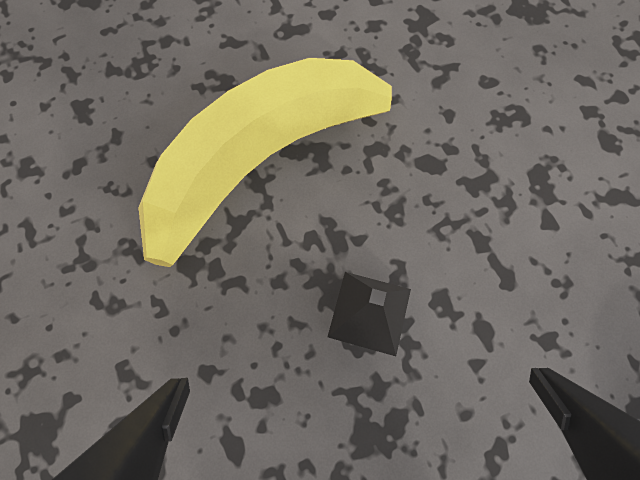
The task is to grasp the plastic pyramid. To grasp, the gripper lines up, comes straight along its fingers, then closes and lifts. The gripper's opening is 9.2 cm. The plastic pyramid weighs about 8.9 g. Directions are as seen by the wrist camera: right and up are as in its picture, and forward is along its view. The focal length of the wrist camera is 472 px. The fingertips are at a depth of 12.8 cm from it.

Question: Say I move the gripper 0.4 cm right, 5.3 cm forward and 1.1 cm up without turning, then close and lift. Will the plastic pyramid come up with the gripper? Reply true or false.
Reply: true

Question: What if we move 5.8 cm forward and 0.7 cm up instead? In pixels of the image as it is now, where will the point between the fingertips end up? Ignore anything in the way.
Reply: (347, 318)

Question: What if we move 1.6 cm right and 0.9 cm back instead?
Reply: (425, 389)

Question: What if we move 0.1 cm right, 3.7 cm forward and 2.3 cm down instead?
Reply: (352, 414)

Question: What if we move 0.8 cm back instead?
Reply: (362, 389)

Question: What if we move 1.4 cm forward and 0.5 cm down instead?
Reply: (354, 382)

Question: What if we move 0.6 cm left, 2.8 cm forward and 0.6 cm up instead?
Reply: (333, 337)

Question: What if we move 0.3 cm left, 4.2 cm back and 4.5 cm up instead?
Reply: (363, 200)

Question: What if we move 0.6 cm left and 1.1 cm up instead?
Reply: (335, 338)
